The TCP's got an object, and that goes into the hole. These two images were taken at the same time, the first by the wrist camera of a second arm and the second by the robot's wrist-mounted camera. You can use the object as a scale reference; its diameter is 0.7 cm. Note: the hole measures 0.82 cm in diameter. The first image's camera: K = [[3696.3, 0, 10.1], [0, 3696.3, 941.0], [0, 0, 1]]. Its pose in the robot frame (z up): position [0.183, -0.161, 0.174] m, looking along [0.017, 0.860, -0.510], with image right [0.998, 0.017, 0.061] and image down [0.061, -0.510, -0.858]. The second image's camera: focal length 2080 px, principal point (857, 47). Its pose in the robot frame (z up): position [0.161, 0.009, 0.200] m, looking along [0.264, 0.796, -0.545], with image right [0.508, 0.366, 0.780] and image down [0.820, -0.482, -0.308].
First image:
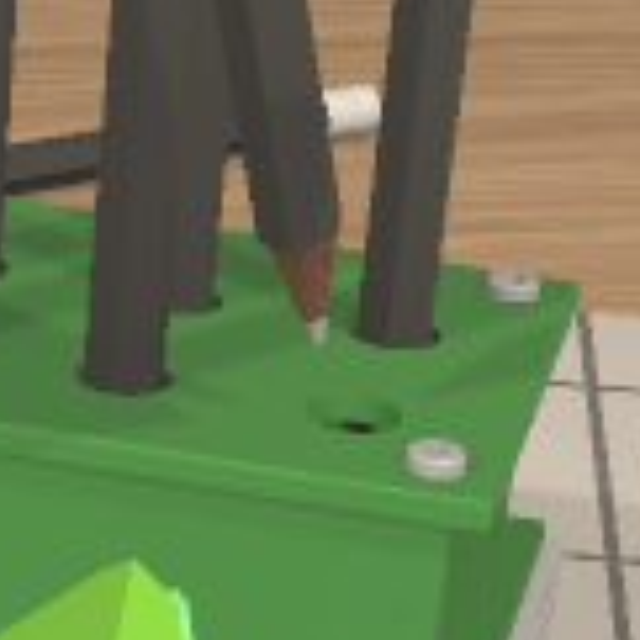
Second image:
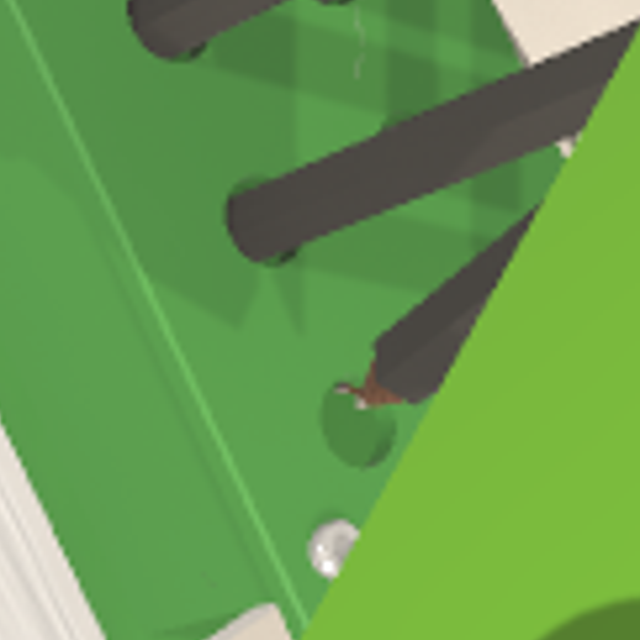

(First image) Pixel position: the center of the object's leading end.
(319, 342)

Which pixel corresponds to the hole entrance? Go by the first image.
(352, 412)

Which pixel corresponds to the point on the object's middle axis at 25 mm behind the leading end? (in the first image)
(270, 53)

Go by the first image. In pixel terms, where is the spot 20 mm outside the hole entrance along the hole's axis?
(380, 176)

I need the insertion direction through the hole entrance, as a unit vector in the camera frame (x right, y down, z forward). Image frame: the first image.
[-0.06, 0.86, 0.51]

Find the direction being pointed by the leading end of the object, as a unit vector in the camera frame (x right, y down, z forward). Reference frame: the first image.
[0.20, 0.77, 0.60]

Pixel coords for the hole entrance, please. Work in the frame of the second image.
(358, 421)

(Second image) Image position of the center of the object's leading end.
(359, 404)

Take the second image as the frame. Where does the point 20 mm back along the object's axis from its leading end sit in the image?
(467, 319)

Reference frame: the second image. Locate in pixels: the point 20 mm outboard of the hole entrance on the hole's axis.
(518, 370)

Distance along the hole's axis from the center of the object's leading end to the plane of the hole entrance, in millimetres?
7.8 mm

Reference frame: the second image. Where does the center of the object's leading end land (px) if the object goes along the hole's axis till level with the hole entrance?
(299, 423)

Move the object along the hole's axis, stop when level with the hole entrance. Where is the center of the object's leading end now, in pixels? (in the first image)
(309, 434)

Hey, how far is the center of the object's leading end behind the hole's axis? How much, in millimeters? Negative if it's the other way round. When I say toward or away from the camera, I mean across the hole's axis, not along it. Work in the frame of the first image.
-5.4

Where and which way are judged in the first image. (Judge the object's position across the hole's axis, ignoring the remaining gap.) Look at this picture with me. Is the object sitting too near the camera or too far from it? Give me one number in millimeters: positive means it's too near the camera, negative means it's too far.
+5.4 mm

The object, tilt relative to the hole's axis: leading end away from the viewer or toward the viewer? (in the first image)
Away

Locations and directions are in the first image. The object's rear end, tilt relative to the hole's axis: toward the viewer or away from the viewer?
Toward
